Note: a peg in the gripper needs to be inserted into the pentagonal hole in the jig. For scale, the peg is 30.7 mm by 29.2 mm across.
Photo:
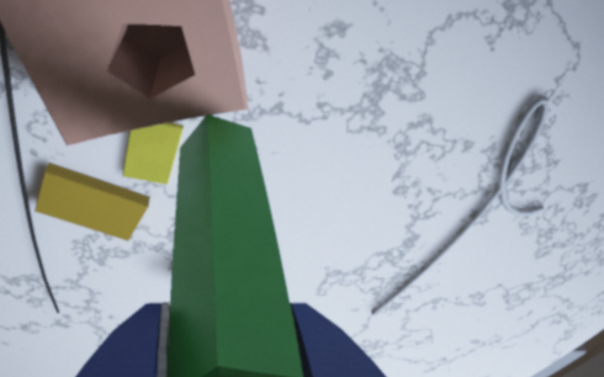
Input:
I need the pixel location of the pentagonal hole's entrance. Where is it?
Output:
(151, 59)
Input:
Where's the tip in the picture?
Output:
(218, 145)
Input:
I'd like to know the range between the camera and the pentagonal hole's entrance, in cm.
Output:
15.9 cm
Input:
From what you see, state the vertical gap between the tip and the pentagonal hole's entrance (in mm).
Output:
2.0 mm
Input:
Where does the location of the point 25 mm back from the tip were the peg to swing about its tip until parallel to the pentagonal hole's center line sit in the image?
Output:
(218, 185)
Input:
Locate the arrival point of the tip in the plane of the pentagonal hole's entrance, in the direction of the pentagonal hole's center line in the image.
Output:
(218, 143)
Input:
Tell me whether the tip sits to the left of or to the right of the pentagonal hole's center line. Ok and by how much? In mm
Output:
Right, 29.5 mm
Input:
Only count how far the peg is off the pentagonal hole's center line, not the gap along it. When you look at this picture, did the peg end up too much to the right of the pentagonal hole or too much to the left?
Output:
right
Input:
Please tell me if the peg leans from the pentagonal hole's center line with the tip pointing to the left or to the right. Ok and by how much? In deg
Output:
Left, 1 degree
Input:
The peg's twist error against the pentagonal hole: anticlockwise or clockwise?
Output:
The twist error is clockwise.
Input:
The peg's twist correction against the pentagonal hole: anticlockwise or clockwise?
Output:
The twist correction is anticlockwise.
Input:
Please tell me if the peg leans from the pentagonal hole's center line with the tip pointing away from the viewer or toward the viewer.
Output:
Away
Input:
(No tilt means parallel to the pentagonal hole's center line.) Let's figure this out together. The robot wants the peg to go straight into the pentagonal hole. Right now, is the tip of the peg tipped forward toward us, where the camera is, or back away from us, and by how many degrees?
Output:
Back away from us, 8 degrees.
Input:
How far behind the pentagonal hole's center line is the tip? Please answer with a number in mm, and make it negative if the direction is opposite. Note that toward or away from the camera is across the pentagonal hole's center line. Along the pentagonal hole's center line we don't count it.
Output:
36.3
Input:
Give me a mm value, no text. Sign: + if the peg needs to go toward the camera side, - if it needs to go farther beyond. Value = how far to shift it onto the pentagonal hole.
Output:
36.3
